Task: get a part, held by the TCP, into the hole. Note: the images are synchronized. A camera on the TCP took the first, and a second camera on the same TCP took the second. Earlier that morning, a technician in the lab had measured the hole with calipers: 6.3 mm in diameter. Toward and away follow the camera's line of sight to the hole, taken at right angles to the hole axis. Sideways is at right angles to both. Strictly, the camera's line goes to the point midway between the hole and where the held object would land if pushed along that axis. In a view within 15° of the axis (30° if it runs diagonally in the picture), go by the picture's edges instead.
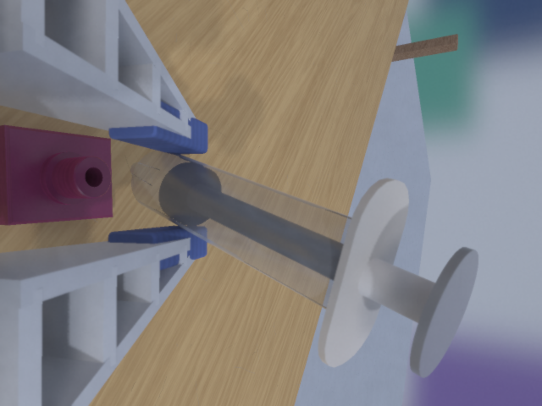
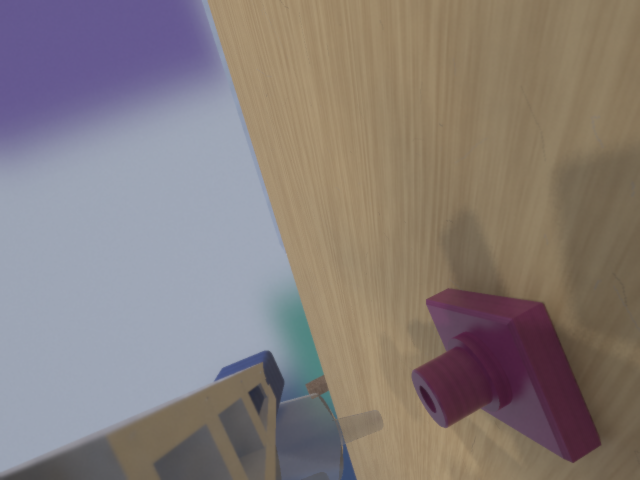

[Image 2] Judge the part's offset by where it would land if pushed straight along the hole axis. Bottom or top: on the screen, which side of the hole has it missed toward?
top
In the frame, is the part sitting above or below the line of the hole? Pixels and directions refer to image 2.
Above
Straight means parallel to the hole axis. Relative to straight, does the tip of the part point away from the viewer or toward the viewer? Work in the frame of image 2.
away
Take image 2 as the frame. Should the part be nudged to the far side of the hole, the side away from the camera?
No
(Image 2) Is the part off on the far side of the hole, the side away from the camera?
Yes
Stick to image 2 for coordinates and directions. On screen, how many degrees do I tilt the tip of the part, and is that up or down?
9.9°, up
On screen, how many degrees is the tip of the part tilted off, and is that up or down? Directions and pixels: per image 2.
9.9°, down
